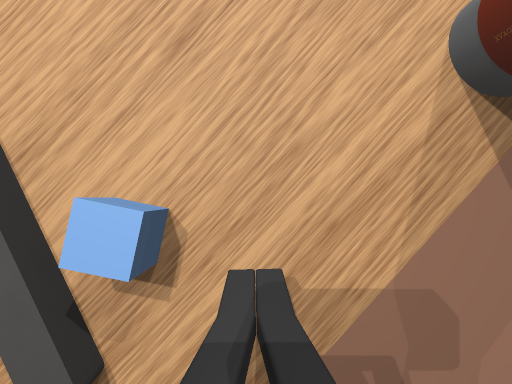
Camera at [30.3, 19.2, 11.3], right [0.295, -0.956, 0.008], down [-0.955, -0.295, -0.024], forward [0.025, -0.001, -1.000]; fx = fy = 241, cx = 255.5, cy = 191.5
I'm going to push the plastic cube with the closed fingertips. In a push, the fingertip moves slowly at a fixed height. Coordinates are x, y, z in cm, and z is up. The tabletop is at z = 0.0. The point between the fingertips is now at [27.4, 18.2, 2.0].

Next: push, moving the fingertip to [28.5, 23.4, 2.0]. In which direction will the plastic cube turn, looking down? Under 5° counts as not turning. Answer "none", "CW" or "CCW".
CCW

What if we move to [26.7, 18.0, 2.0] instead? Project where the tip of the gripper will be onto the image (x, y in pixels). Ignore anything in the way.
[255, 297]

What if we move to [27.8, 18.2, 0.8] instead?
[258, 260]
